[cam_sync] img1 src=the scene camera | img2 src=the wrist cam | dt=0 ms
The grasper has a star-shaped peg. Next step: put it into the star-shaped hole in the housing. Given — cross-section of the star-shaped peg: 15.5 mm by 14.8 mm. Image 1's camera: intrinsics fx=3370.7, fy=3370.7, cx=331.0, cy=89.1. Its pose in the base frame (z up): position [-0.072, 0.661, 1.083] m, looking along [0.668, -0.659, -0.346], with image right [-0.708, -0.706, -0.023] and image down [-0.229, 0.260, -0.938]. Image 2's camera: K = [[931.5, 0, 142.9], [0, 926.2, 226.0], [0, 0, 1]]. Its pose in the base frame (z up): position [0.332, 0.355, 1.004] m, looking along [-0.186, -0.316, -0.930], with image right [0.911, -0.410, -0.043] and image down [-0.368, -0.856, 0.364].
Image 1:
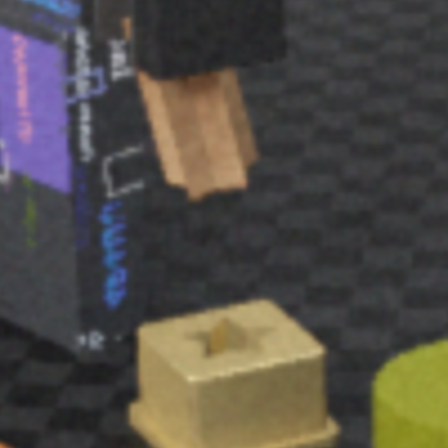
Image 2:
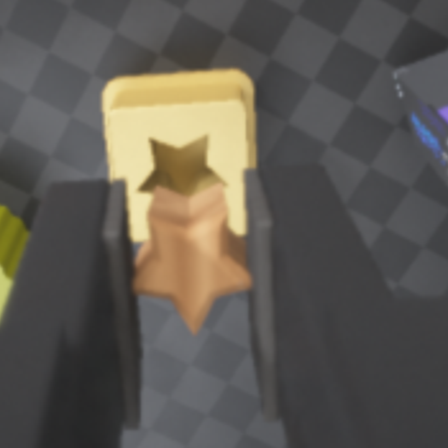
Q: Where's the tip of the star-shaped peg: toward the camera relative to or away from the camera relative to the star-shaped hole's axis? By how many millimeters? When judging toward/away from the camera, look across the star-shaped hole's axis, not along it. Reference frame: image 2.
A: toward, 0.9 mm
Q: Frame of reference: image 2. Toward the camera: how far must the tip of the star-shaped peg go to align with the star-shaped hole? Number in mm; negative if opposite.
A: -0.9
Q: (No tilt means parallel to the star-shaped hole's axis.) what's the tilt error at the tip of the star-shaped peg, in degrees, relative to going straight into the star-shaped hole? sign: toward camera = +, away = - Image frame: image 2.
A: -12.6°
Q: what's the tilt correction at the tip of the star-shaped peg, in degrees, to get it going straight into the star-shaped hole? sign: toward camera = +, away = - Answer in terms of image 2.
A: +12.6°
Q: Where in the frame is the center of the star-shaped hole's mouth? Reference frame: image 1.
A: [230, 338]
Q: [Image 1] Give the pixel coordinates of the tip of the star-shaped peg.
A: [215, 181]
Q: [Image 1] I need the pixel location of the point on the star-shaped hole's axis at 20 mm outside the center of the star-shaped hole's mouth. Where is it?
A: [226, 229]
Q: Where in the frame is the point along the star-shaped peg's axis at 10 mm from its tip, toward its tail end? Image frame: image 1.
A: [201, 129]
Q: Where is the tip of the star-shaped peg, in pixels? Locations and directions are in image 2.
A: [191, 226]
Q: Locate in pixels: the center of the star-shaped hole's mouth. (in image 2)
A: [181, 174]
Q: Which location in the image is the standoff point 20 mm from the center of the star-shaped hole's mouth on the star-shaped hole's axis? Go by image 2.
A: [180, 213]
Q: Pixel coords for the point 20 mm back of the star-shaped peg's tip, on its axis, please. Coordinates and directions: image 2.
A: [191, 250]
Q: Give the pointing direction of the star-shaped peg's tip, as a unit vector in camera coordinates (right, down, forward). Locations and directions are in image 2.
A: [0.06, -0.15, 0.99]
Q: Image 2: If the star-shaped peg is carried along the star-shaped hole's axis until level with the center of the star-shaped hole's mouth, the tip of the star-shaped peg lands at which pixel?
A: [190, 169]
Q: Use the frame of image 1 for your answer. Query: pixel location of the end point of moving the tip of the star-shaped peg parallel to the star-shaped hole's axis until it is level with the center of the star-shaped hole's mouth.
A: [221, 335]
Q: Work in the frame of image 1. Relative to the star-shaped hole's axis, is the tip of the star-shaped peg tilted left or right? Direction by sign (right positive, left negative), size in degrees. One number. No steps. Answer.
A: 11.7
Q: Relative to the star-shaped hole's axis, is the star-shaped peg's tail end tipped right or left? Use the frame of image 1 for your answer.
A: left
